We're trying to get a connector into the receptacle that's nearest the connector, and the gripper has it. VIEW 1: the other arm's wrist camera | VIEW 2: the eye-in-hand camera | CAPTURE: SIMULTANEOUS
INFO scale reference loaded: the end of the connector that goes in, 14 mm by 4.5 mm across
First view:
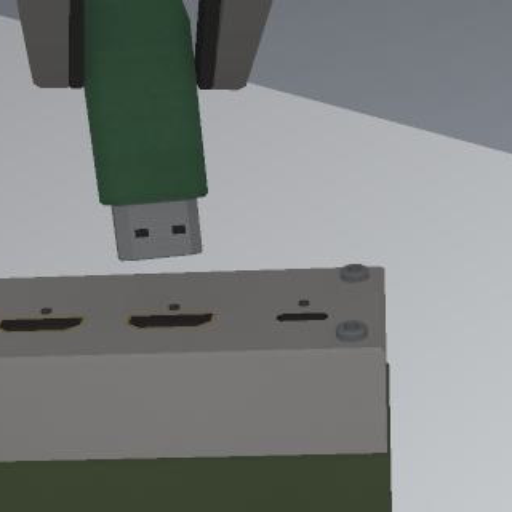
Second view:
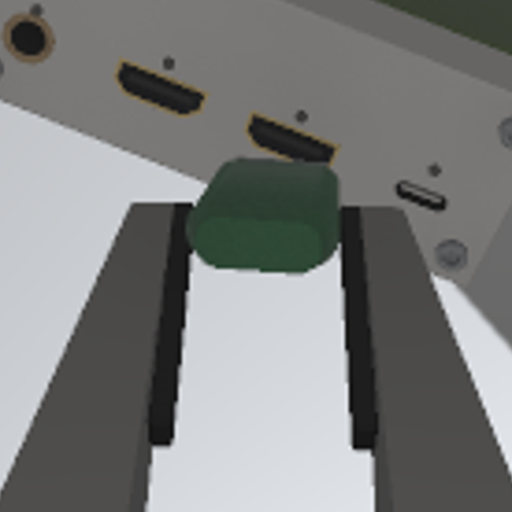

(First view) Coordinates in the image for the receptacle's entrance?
[169, 321]

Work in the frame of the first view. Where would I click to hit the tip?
[161, 257]

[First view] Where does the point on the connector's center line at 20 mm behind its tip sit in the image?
[146, 130]

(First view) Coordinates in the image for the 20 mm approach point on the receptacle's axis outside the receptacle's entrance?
[154, 207]

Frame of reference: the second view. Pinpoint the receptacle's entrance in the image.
[289, 143]

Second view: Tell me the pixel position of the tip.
[281, 173]

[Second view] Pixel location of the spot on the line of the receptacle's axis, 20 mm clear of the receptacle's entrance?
[273, 201]

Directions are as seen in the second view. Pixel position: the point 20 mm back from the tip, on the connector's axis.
[271, 202]

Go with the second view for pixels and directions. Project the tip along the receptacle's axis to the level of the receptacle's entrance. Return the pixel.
[290, 142]

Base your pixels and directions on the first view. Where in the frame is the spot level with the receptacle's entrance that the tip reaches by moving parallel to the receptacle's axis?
[170, 320]

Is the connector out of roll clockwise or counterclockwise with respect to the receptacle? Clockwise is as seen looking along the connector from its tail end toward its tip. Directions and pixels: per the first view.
Counterclockwise

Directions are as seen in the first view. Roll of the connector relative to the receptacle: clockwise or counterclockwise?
Counterclockwise

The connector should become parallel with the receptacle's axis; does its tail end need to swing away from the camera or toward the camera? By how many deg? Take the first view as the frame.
Toward, 16°

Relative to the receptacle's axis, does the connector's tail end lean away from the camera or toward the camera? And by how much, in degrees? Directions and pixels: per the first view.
Away, 16°

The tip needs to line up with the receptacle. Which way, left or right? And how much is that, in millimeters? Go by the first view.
0 mm
